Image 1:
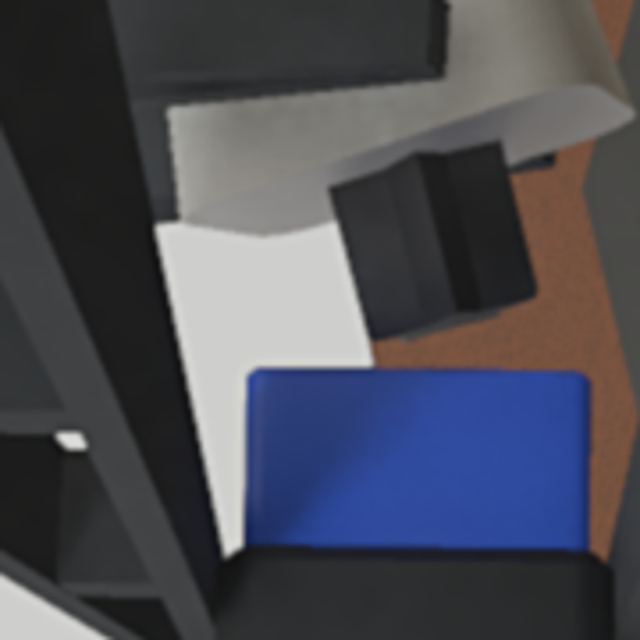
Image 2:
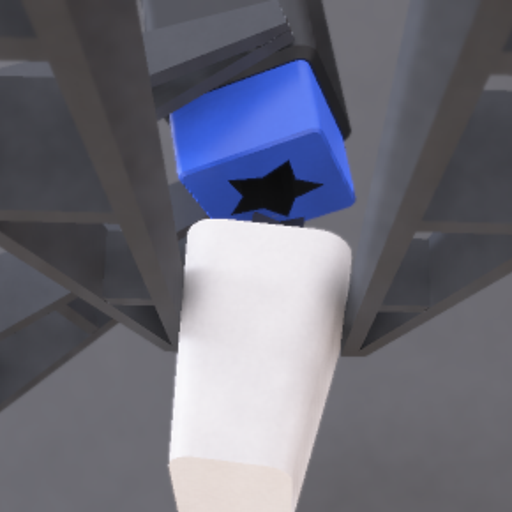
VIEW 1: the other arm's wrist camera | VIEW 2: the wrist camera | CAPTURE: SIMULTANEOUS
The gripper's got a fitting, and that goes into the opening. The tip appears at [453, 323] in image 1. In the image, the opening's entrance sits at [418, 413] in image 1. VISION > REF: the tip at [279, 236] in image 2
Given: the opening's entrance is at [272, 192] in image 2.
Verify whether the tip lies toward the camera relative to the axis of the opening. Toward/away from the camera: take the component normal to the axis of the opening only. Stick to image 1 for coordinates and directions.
yes
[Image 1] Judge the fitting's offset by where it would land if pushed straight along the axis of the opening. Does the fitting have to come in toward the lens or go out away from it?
out
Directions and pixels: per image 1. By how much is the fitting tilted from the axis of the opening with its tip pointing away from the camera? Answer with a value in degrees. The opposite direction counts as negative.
13
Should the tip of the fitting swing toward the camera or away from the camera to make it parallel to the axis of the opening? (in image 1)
toward
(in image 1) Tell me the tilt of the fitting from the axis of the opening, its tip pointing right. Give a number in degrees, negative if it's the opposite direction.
16
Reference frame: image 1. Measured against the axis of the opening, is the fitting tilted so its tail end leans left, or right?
left
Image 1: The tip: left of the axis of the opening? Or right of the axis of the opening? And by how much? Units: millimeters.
right, 2.2 mm
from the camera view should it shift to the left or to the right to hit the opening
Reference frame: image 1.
to the left
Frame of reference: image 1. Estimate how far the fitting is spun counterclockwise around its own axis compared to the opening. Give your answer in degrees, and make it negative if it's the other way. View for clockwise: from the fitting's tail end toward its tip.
-19
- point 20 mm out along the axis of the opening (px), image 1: [422, 110]
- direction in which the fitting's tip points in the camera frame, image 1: [0.26, 0.95, 0.15]
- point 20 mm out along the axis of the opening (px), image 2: [296, 323]
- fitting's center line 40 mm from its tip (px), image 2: [232, 497]
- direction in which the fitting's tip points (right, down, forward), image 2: [0.14, -0.86, 0.50]
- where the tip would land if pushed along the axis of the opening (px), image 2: [272, 201]
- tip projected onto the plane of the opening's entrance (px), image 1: [452, 411]
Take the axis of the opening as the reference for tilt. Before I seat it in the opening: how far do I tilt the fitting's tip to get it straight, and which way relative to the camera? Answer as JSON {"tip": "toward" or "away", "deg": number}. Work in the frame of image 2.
{"tip": "toward", "deg": 13}
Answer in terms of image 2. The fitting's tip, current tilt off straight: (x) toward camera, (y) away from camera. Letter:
y
